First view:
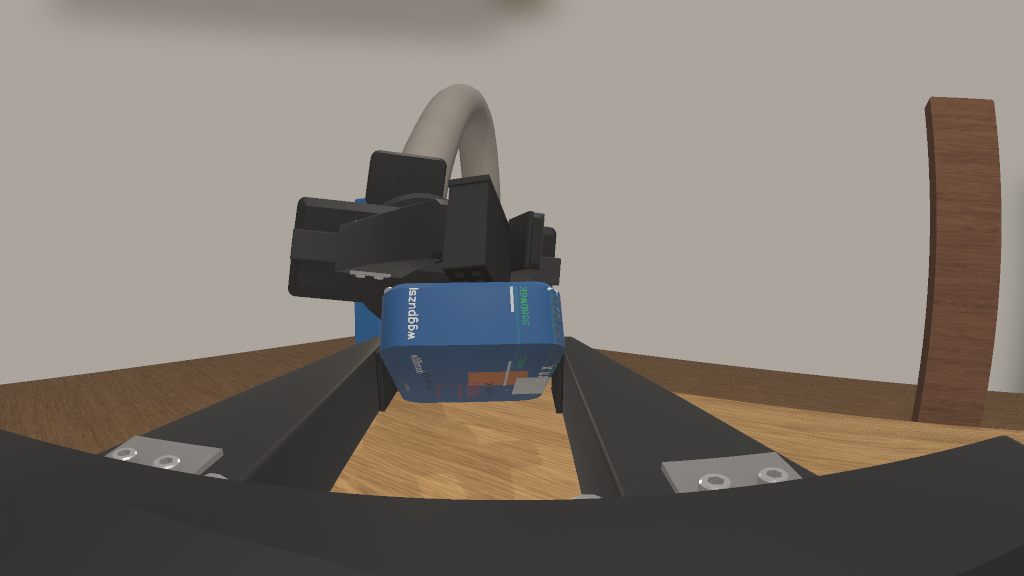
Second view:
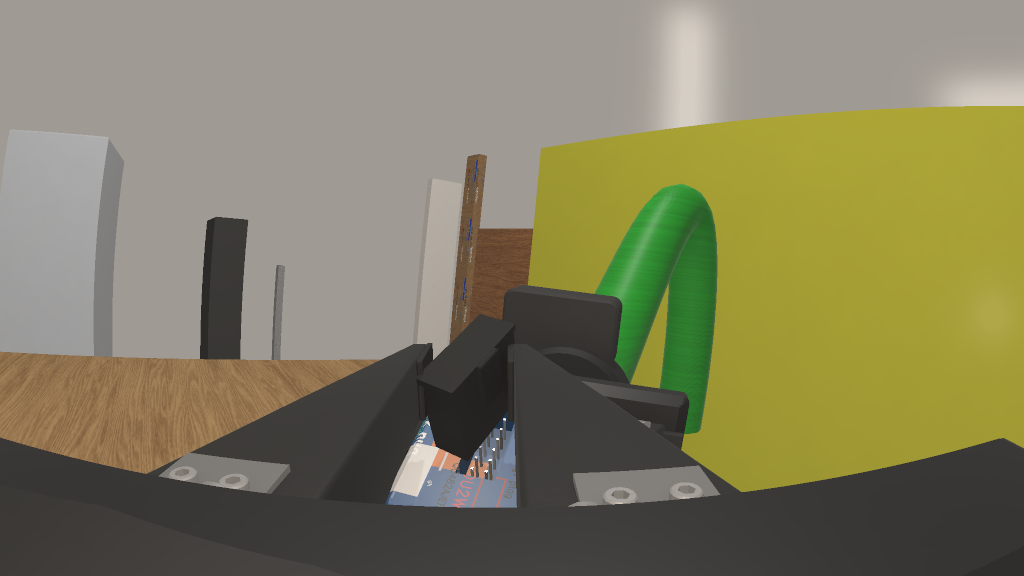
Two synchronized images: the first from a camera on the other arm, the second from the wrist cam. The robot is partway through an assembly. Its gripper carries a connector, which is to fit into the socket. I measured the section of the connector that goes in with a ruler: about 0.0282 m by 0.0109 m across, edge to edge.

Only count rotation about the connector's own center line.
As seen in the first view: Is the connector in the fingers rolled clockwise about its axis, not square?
No
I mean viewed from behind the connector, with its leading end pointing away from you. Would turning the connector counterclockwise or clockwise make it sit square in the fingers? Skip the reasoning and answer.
Counterclockwise
